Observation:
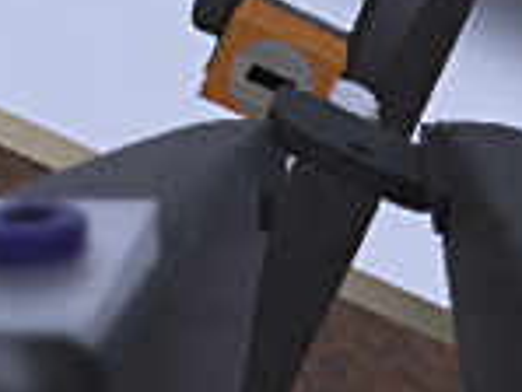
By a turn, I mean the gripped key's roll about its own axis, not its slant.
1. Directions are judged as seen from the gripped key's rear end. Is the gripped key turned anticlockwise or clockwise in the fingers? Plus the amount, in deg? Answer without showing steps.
25° clockwise
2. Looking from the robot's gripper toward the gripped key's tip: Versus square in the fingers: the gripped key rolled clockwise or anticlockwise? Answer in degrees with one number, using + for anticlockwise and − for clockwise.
-25
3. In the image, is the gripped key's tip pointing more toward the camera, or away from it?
away
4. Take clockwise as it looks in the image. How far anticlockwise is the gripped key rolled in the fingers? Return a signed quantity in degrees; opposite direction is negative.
-25
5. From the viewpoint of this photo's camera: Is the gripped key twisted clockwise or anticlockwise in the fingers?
clockwise
